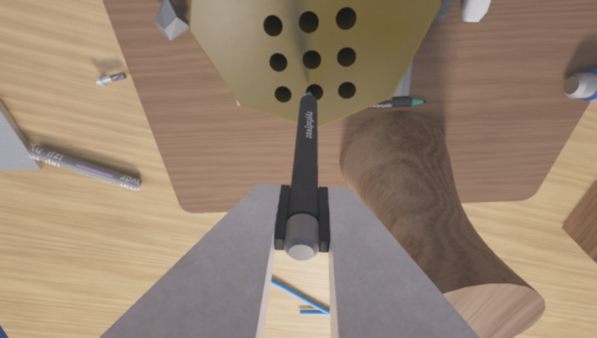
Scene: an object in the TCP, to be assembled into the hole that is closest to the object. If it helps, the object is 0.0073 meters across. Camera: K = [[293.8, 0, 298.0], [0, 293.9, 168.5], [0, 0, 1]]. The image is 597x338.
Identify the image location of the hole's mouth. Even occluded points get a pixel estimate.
x=314, y=92
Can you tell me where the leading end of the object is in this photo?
x=309, y=91
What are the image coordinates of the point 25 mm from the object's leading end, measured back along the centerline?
x=307, y=117
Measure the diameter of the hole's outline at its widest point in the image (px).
18
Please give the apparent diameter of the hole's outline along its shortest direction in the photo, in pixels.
17
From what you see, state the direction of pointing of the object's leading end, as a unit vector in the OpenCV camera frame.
[0.05, -0.59, 0.80]
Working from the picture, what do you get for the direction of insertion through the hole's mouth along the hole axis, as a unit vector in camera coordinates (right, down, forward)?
[0.11, -0.60, 0.79]
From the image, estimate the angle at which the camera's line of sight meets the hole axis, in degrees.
22.8
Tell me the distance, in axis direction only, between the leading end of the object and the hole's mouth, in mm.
2.0
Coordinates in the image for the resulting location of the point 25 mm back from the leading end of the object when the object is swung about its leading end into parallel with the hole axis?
x=303, y=117
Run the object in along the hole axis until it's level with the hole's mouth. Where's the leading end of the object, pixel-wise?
x=309, y=90
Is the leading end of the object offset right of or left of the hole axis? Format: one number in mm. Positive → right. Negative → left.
-2.4
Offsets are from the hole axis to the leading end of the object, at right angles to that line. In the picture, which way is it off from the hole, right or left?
left
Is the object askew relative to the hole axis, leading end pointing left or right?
left
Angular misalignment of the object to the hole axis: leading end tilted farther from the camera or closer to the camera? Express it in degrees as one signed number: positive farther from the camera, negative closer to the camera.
+1.3
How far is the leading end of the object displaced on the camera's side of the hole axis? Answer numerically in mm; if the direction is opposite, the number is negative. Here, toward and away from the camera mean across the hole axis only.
+0.7
